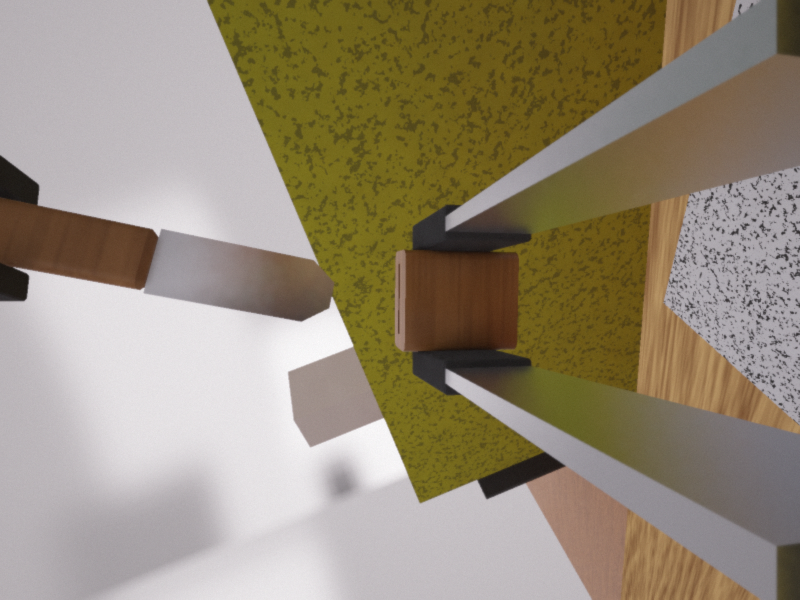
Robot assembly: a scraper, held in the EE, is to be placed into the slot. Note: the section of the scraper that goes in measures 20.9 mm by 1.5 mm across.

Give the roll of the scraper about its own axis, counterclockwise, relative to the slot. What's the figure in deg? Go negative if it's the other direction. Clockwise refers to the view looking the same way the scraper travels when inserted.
13
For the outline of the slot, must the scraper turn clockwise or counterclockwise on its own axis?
Clockwise
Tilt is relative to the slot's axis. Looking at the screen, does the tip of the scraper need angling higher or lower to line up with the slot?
Higher
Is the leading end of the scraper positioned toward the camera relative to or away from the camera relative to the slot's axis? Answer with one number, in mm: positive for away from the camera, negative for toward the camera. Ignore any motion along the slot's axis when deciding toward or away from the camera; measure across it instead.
12.1
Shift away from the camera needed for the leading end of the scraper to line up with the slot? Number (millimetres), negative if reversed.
-12.1
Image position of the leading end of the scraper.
(331, 295)
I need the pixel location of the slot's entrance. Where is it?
(399, 298)
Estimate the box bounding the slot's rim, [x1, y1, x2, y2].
[398, 263, 400, 334]
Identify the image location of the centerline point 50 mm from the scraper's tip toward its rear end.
(171, 264)
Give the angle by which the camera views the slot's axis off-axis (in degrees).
80°
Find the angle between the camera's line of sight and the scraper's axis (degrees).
88°
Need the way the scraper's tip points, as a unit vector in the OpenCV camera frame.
[0.97, 0.19, 0.18]
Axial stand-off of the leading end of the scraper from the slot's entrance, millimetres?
20.2 mm
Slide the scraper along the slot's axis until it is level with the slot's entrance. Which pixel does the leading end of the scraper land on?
(392, 295)
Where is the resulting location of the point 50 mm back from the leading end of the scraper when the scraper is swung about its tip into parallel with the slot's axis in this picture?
(168, 295)
